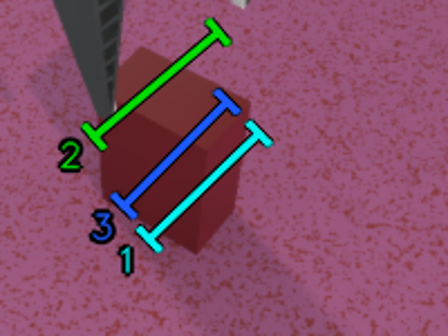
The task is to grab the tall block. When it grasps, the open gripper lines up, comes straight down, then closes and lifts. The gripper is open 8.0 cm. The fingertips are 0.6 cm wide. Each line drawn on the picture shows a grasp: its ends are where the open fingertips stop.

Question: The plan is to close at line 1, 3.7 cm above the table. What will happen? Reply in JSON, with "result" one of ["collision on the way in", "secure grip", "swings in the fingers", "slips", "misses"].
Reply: {"result": "secure grip"}
